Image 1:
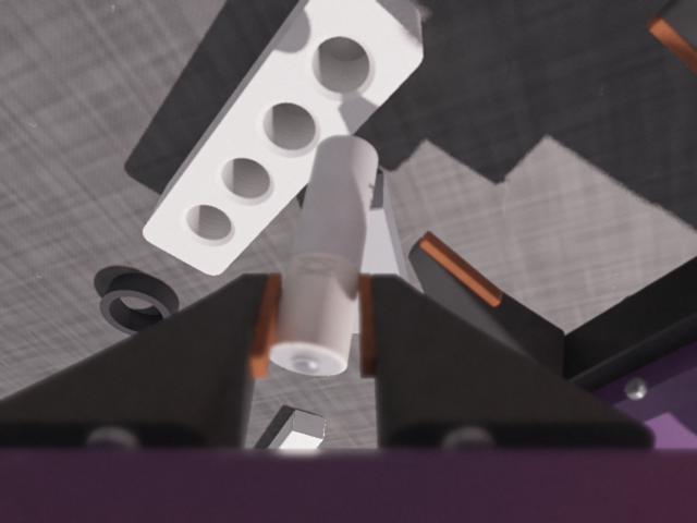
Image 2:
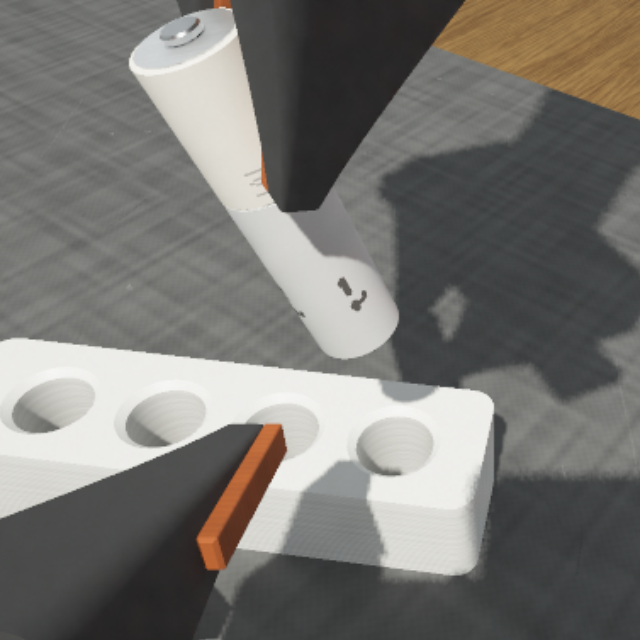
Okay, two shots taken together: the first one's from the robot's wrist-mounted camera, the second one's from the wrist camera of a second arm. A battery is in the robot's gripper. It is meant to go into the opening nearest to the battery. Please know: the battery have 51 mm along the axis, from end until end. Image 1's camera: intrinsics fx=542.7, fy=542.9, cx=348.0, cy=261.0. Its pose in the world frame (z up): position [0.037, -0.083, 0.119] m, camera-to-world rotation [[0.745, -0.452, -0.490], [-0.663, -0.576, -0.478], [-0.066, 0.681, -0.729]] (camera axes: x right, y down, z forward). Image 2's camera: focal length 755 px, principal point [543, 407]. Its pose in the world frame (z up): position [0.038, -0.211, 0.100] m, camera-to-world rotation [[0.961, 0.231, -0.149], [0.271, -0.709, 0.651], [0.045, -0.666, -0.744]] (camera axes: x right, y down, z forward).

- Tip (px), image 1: [346, 155]
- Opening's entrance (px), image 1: [340, 68]
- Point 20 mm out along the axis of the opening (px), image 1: [333, 102]
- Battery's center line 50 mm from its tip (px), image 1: [307, 362]
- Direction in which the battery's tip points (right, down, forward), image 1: [0.14, -0.84, 0.52]
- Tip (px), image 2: [359, 327]
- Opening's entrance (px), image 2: [394, 440]
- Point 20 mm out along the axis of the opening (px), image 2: [383, 373]
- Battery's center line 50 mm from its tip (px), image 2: [184, 37]
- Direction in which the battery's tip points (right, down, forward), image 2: [0.22, 0.59, 0.78]
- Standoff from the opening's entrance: 37.0 mm
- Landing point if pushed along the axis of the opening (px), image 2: [384, 462]
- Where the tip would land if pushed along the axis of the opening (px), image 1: [355, 83]
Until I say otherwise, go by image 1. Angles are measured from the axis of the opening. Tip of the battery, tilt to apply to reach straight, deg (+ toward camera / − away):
-15.6°
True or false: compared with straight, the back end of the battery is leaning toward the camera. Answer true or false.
false
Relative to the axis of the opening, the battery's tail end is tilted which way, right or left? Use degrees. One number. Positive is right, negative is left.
-2.2
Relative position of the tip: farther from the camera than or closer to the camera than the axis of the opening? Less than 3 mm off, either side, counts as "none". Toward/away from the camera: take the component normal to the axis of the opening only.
Farther
